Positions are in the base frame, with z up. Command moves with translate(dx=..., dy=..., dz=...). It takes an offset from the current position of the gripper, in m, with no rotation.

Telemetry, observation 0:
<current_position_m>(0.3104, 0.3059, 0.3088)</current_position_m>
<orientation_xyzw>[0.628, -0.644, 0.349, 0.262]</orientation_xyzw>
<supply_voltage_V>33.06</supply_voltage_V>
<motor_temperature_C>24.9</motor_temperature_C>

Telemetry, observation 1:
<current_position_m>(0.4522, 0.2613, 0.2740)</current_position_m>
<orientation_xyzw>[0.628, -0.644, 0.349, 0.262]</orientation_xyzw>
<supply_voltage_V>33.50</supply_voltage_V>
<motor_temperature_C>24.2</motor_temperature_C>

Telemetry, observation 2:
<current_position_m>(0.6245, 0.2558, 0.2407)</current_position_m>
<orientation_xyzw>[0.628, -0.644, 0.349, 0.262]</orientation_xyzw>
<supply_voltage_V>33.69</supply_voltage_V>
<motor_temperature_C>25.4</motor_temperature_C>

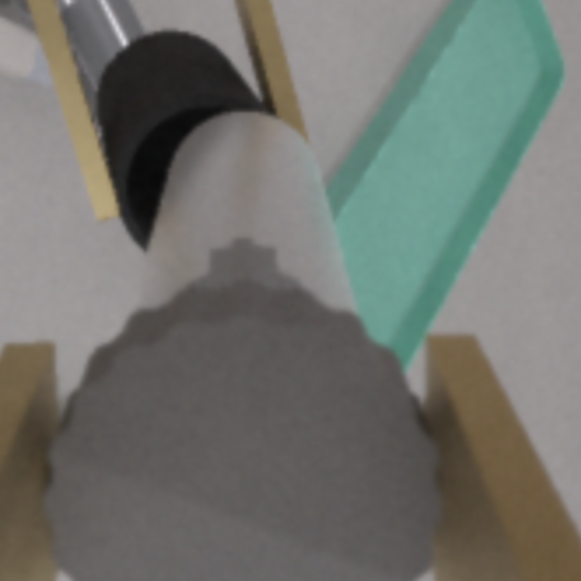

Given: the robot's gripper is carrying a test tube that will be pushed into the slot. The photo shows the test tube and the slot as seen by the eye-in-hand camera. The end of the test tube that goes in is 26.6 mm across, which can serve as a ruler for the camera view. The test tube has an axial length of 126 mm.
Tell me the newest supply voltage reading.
33.69 V
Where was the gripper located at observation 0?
(0.3104, 0.3059, 0.3088)
